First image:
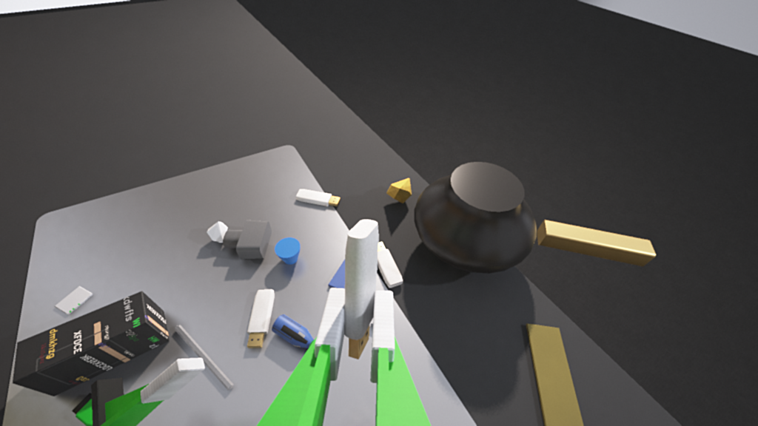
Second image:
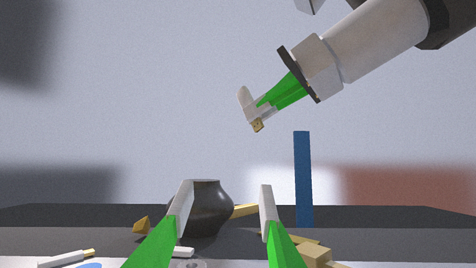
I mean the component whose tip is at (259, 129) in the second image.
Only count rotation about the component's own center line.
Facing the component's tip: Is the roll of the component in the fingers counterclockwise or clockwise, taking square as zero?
Counterclockwise
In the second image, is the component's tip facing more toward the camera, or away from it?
Toward
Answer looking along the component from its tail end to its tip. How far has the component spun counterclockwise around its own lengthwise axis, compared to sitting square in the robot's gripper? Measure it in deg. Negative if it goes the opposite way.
-17
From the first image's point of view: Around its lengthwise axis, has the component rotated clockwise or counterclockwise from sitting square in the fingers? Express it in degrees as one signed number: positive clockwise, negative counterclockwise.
17
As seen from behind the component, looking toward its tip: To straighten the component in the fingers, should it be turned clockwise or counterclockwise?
Counterclockwise
